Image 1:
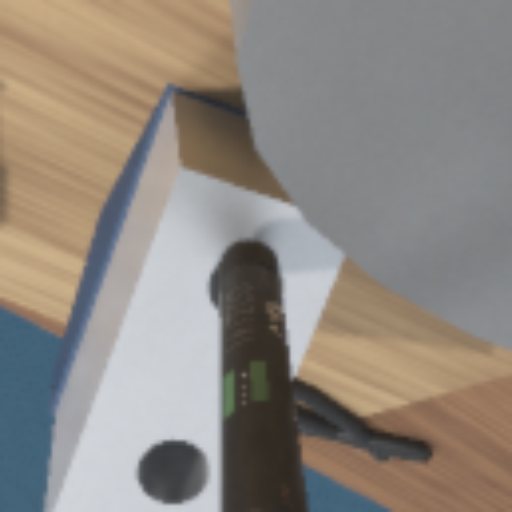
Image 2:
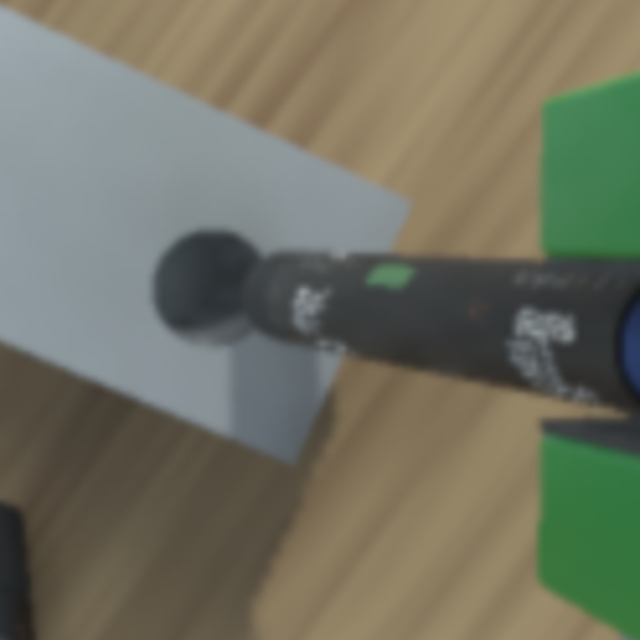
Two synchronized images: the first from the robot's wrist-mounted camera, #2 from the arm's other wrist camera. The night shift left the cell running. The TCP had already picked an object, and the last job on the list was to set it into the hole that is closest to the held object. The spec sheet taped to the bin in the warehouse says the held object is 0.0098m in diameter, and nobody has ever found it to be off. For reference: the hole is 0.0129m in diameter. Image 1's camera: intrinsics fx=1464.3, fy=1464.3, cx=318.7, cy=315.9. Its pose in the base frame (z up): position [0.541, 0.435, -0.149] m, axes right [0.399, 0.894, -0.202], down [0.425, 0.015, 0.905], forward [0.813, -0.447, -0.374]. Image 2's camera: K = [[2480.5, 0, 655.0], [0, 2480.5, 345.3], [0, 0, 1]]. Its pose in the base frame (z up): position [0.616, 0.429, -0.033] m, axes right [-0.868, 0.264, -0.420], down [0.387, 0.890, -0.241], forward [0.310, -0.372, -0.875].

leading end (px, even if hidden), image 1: x=248, y=265
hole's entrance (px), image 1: x=246, y=287
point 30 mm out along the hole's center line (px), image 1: x=260, y=354
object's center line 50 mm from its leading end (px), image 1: x=256, y=389
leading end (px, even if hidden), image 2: x=286, y=296
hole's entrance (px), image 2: x=212, y=288
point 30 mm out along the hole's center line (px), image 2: x=268, y=312
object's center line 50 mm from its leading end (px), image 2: x=407, y=311
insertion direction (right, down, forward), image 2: [-0.35, -0.10, 0.93]
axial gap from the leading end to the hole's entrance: 7.5 mm
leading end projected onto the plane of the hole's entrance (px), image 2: x=272, y=290
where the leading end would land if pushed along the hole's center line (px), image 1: x=245, y=251

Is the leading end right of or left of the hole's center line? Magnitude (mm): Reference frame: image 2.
right, 6.5 mm

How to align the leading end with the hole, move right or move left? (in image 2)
left

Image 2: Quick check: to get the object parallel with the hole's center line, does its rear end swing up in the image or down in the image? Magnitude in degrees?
down, 3°

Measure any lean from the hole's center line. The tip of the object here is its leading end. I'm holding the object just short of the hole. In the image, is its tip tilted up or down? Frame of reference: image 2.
Down
